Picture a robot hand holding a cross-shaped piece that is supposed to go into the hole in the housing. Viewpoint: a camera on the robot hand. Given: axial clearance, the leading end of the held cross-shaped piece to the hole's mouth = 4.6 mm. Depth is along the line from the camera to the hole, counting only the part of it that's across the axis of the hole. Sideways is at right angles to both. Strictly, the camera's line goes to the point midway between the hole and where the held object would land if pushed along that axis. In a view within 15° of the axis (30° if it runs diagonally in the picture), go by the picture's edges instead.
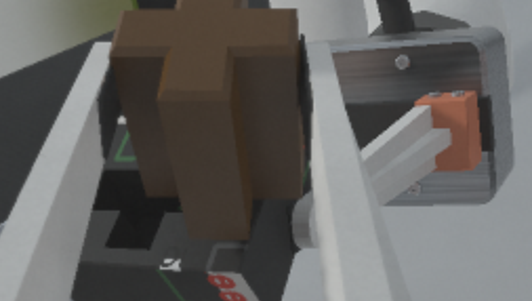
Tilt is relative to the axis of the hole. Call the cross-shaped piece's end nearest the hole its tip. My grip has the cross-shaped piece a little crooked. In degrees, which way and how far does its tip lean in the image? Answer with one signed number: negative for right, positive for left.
13°

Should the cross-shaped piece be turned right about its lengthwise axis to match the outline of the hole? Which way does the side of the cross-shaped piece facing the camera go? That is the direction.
No

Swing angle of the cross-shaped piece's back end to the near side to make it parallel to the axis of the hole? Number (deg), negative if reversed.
-12

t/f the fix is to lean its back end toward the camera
false

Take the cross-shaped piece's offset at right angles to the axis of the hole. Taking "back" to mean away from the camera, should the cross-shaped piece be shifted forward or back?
back

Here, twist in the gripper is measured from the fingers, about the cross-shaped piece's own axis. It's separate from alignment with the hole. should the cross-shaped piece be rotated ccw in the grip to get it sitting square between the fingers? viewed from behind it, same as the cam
yes

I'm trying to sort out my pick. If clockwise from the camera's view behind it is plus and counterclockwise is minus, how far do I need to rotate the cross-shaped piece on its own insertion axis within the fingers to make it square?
-4°
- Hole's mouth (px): [151, 190]
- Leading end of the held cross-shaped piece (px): [226, 178]
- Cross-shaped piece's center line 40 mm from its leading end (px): [204, 33]
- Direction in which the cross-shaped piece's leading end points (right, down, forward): [0.06, 0.71, 0.71]
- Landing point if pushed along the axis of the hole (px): [235, 192]
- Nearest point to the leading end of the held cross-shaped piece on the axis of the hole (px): [142, 176]
